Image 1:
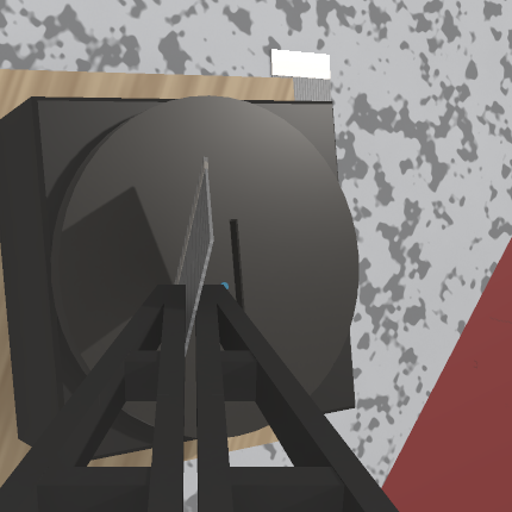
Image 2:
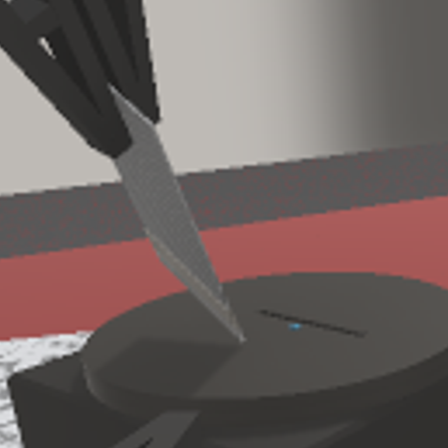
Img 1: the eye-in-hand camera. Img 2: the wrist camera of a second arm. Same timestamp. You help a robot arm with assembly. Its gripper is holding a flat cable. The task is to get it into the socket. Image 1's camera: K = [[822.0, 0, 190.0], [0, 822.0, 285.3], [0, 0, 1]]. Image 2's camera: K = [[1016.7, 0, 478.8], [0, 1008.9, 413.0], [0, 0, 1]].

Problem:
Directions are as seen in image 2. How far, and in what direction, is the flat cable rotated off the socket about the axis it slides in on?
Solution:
12 degrees clockwise
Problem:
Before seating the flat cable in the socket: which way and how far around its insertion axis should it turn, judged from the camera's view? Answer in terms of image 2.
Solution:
counterclockwise 12°
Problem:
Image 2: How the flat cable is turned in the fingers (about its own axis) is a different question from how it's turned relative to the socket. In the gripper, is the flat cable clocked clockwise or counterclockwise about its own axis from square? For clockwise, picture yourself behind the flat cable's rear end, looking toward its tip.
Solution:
Clockwise
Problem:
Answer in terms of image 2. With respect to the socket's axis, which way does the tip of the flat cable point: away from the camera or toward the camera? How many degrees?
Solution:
Away, 33°
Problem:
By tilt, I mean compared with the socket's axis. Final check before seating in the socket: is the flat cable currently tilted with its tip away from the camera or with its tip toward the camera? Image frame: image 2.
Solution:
It is tilted with its tip 33° away from the camera.
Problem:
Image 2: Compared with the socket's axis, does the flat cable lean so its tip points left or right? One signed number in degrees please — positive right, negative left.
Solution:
+8
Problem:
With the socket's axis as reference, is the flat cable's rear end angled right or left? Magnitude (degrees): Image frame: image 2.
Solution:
Left, 8°
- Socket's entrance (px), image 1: [238, 285]
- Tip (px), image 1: [190, 222]
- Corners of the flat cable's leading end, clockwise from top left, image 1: [203, 158], [207, 159], [178, 282], [174, 282]
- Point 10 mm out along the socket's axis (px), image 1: [262, 284]
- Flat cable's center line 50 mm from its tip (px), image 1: [190, 319]
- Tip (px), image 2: [201, 299]
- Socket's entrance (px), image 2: [309, 322]
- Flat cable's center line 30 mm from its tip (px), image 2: [151, 190]
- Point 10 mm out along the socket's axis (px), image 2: [303, 274]
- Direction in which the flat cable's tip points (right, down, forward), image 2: [0.05, 0.52, 0.85]
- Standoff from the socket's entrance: 6.6 mm
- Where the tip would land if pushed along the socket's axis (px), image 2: [206, 331]
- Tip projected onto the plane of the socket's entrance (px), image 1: [176, 224]
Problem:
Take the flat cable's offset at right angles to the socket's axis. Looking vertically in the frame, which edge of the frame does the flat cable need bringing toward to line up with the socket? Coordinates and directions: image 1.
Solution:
The bottom edge
